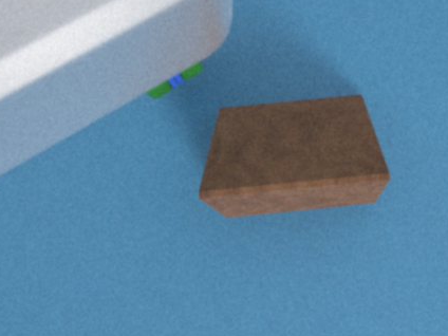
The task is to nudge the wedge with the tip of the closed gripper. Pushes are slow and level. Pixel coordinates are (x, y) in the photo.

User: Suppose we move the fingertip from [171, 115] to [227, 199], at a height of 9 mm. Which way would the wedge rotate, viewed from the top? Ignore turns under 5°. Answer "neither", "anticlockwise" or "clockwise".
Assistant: anticlockwise
